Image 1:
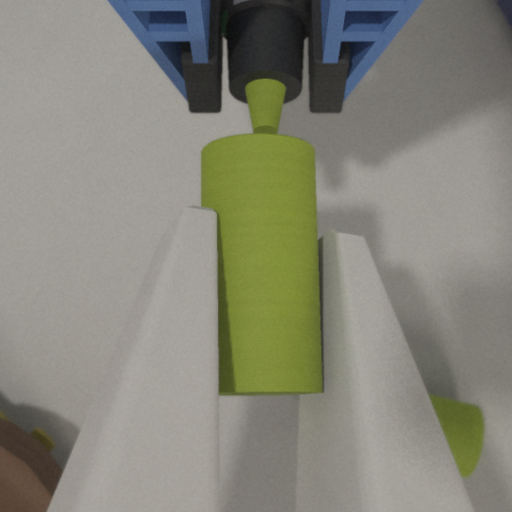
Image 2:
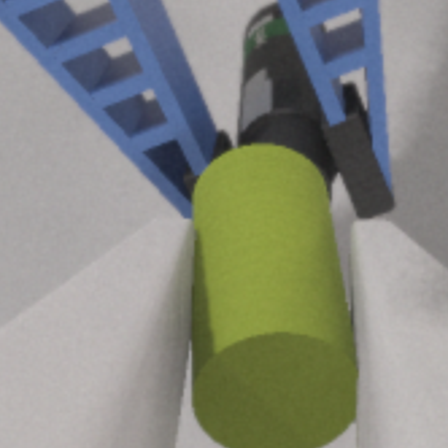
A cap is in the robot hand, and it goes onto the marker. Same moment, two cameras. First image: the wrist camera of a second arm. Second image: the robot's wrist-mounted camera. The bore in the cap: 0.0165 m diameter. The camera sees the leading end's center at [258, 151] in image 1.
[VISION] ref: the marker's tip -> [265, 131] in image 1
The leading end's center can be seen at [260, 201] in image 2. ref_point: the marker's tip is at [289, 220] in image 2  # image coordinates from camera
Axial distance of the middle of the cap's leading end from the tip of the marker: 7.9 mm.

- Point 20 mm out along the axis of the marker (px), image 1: [265, 236]
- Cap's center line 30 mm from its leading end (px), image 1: [260, 333]
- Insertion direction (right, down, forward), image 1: [0.00, -0.92, 0.38]
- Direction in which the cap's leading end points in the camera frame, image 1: [-0.01, -0.96, 0.26]
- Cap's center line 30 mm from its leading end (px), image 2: [272, 342]
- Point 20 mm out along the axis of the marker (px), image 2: [291, 291]
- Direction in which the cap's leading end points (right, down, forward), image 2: [-0.06, -0.54, 0.84]
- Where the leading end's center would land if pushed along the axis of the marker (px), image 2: [261, 176]
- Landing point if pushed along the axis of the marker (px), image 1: [258, 109]

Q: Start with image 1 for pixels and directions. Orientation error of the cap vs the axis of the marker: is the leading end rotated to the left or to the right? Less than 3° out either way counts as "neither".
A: neither

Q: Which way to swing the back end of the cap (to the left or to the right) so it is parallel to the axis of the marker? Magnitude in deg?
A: Left, 1°

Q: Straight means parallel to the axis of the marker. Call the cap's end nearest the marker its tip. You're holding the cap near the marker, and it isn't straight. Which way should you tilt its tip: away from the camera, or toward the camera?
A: away

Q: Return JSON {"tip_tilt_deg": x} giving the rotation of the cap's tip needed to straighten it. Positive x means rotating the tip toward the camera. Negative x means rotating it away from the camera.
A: {"tip_tilt_deg": -7}

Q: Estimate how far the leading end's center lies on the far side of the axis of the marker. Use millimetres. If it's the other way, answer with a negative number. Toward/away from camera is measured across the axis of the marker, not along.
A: -8.3

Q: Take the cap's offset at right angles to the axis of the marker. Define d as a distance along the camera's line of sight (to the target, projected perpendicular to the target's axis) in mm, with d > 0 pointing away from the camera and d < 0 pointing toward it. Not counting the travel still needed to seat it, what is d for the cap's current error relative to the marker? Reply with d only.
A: -8.3

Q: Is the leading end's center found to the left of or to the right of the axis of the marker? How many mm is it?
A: Left, 1.3 mm

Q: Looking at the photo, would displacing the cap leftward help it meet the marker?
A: No

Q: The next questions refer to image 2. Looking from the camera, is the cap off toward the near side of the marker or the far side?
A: Near side

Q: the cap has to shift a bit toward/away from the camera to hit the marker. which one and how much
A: away, 7.3 mm
